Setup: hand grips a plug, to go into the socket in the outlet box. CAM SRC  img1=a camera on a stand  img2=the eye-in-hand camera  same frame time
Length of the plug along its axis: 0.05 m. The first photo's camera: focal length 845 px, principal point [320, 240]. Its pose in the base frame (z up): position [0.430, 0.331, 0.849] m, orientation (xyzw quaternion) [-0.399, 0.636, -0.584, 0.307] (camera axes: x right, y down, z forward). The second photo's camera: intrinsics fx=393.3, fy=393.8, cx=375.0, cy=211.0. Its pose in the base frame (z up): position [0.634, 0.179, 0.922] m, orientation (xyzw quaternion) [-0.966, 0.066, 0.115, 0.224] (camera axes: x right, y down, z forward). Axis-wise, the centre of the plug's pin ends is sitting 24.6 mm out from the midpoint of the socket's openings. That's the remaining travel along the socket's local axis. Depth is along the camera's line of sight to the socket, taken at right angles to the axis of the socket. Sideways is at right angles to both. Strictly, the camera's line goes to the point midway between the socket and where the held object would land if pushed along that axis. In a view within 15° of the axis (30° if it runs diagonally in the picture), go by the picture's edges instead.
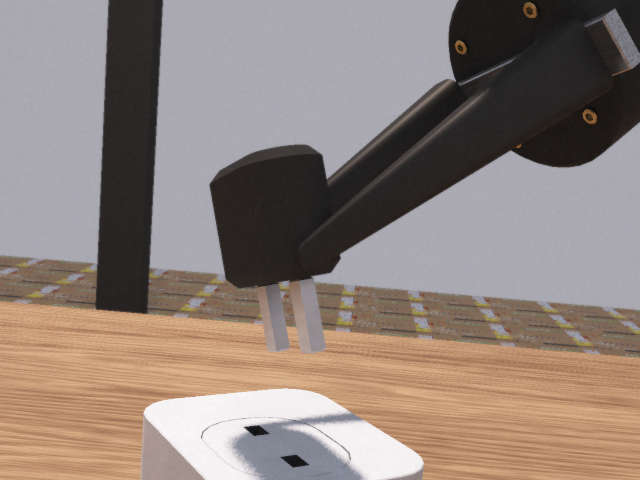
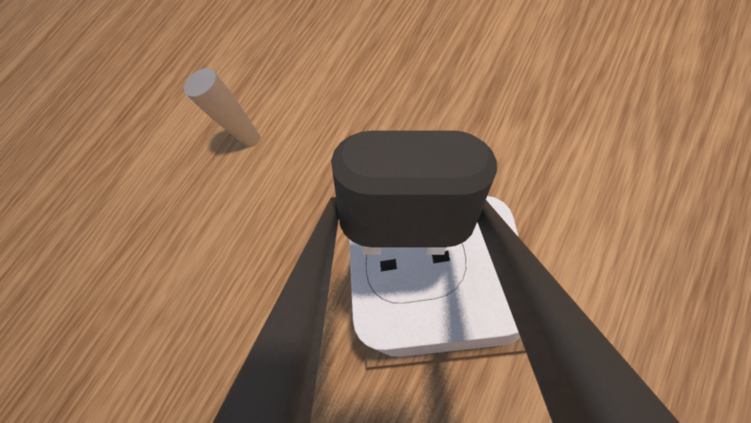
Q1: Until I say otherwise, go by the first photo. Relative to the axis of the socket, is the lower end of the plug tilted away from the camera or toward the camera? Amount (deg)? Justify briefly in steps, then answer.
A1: If it were straight, the plug would be seen about 75° from end-on
It's seen about 85° from end-on
Its rear end leans 85 - 75 = 10° away from the camera, so its lower end points toward the camera
=> toward, 10 degrees
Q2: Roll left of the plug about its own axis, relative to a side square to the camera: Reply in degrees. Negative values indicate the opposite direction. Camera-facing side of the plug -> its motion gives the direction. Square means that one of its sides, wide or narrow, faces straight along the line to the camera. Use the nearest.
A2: -23
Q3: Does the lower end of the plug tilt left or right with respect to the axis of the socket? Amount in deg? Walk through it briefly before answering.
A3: Lower end at [295, 351]
30 mm back along its center line: [275, 235]
If it were straight, that would be at [304, 235]
The difference has a component of 28.8 px left
At about 3.94 px/mm, that's 28.8 / 3.94 = 7.3 mm
Its rear end leans asin(7.3 / 30) = 14° that way, so its lower end points right
=> right, 14 degrees
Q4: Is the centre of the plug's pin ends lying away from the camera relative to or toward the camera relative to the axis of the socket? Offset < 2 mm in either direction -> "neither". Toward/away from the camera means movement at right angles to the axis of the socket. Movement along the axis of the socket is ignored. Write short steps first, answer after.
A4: The first photo: lower end at [295, 351], socket at [274, 445]
The second photo: lower end at [403, 250], socket at [414, 261]
Let g be the gap along the axis, d the offset away from the first photo's camera, and s the offset to the right in the first photo
s ≈ 3.5 mm
In the first photo it looks 23.5 mm out along the axis: 0.93 g + 0.36 d = 23.5
In the second photo it looks 5.2 mm out along the axis: 0.34 g - 0.71 d - 0.62 s = 5.2
Solving: g = 24.7 mm, d = 1.5 mm
=> neither
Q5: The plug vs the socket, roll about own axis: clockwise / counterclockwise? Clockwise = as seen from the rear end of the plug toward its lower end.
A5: clockwise
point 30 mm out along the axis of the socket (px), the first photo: [282, 331]
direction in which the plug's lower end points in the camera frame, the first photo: [0.17, 0.98, -0.03]
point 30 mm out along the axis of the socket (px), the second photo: [399, 234]
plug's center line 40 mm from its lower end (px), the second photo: [411, 178]
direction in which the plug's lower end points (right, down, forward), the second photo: [0.00, 0.57, 0.82]
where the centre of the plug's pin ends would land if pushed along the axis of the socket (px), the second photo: [414, 270]
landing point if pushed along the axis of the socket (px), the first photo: [288, 443]
